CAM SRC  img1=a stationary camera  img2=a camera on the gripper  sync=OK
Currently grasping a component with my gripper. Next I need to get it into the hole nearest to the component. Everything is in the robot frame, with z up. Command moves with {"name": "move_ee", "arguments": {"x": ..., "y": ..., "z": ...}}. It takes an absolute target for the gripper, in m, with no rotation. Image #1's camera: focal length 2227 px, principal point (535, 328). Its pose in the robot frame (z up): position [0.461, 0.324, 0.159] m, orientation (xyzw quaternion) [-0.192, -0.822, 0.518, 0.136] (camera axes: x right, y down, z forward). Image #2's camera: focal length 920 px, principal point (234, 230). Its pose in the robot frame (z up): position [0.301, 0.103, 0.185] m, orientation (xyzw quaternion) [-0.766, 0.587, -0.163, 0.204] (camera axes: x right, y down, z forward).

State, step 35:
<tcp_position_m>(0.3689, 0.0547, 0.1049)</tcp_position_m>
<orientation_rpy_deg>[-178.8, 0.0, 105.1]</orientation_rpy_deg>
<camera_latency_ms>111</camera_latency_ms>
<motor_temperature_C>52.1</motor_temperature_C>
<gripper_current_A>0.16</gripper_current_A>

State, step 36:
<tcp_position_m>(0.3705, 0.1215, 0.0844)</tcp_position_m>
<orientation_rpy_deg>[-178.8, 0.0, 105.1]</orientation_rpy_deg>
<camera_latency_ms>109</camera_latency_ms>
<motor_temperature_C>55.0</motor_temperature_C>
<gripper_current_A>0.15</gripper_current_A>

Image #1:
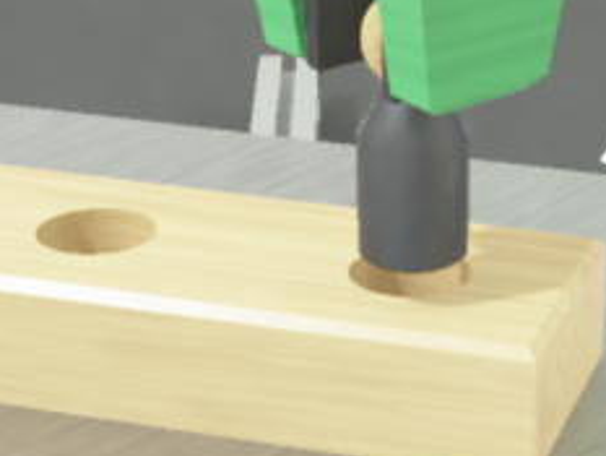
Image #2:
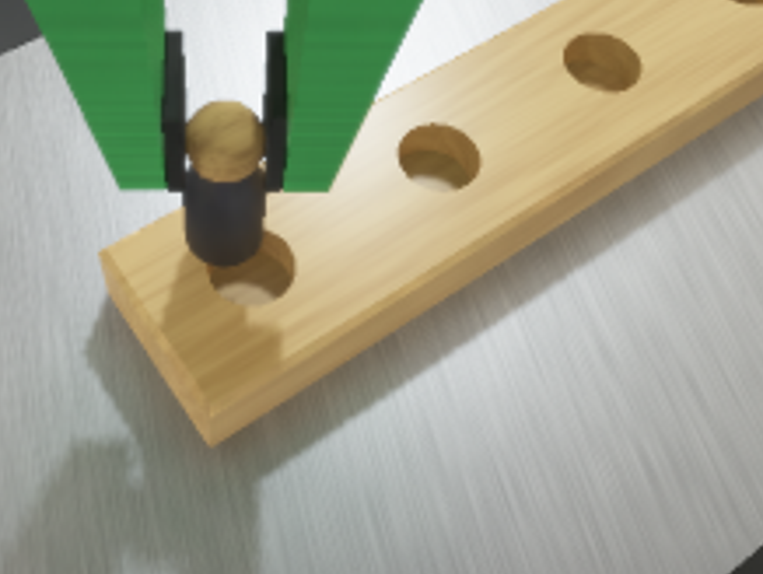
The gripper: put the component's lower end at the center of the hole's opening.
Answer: {"name": "move_ee", "arguments": {"x": 0.3686, "y": 0.1166, "z": 0.0799}}
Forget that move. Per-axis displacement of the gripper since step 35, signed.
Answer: (0.0016, 0.0668, -0.0205)
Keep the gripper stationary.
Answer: {"name": "move_ee", "arguments": {"x": 0.3705, "y": 0.1215, "z": 0.0844}}
